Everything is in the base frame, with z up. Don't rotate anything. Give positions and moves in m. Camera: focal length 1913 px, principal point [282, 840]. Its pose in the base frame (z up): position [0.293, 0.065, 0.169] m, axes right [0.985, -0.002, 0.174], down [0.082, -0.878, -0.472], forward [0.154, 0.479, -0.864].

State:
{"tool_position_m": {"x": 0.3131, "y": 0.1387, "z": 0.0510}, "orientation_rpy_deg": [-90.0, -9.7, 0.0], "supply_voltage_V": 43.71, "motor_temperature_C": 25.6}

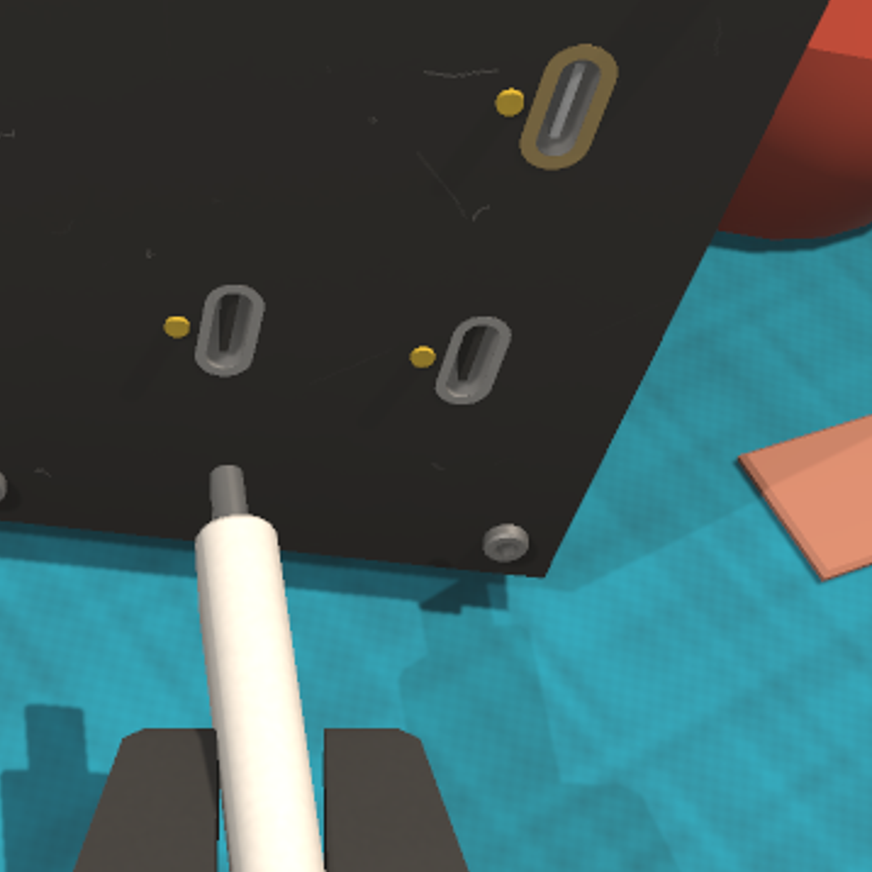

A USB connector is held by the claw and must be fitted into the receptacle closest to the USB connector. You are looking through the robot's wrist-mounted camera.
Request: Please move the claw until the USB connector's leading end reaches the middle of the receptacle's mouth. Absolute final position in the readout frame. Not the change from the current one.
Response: {"x": 0.3131, "y": 0.1559, "z": 0.0510}
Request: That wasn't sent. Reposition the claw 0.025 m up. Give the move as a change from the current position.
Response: {"x": 0.0000, "y": 0.0000, "z": 0.0250}
